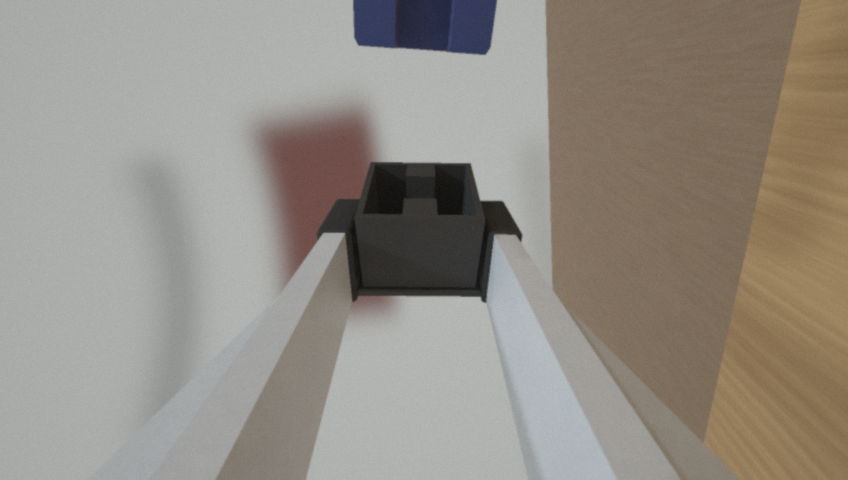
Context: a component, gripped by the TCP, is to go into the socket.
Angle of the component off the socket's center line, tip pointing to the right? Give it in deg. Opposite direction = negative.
-3
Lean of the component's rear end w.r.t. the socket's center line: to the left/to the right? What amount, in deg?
Right, 3°
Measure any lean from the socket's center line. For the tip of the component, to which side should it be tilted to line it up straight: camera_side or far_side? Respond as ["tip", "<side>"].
["tip", "far_side"]
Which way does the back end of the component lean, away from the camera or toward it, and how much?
Away from the camera, 8 degrees.
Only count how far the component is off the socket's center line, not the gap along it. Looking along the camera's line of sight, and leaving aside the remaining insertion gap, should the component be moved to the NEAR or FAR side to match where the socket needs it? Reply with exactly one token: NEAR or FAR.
NEAR
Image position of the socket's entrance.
(420,186)
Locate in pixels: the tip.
(422,49)
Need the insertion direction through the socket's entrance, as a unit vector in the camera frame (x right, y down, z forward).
[-0.01, 0.79, 0.61]
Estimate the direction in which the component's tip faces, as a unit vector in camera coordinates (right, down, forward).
[-0.06, 0.87, 0.50]
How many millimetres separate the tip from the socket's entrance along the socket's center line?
31.8 mm
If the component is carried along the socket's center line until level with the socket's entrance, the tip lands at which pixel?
(420,182)
